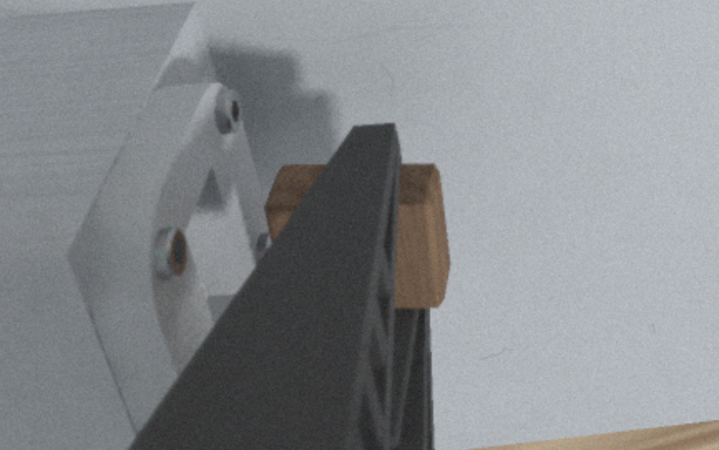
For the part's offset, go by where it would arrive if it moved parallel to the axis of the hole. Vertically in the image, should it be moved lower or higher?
Lower

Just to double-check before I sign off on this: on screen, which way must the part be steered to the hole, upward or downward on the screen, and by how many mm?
Downward, 2.8 mm

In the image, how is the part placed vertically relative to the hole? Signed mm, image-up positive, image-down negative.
+2.8 mm

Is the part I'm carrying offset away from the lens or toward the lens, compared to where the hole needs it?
It's offset away from the lens.

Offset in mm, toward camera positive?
-8.4 mm

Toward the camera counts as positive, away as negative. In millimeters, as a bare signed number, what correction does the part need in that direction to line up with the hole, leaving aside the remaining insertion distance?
8.4

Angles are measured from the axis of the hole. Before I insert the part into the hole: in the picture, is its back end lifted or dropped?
Dropped
